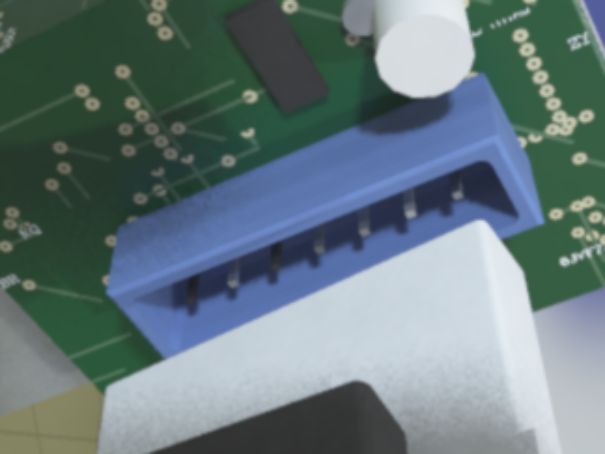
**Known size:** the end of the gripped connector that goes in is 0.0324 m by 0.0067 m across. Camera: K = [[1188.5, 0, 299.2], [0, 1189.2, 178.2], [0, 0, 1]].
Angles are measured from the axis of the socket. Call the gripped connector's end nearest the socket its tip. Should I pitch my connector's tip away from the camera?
Yes.
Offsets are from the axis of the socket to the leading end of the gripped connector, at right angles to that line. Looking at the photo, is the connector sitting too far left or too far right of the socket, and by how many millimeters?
Too far left, 1 mm
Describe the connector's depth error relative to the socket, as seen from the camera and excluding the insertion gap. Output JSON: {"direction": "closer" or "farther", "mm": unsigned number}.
{"direction": "closer", "mm": 4}
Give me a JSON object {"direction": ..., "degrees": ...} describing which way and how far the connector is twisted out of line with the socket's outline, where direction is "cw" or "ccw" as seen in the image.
{"direction": "ccw", "degrees": 5}
